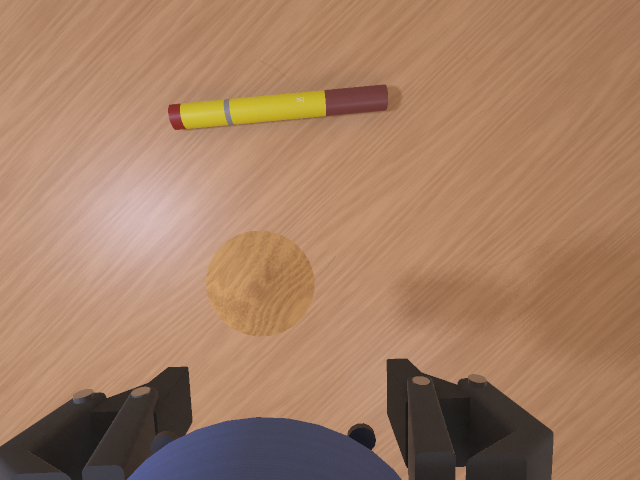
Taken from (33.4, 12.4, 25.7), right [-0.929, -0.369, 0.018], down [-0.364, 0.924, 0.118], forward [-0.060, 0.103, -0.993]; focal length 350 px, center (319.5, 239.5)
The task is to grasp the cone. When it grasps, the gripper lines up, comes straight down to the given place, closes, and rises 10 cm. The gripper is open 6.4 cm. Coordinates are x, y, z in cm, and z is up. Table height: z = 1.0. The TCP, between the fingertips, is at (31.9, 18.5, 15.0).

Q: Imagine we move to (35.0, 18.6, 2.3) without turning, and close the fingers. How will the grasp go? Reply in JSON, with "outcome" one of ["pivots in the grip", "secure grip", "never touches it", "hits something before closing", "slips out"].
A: {"outcome": "slips out"}
